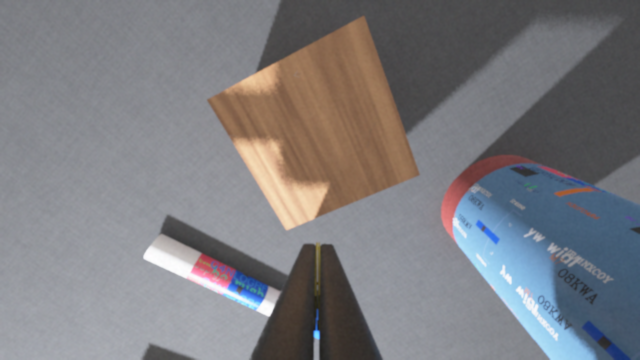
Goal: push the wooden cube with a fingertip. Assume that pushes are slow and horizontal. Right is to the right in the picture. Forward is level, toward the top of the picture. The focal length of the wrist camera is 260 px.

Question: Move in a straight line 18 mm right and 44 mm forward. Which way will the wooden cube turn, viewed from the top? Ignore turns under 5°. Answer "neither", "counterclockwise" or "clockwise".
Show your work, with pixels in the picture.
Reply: The push goes from (317, 258) to (365, 165).
In the picture, it goes mostly up.
The center of mass is at (319, 125). Projected to the push's height, it's at (319, 132).
The push's line passes right of the center of mass.
Pushing up, right of the center of mass, turns it counterclockwise.
Answer: counterclockwise
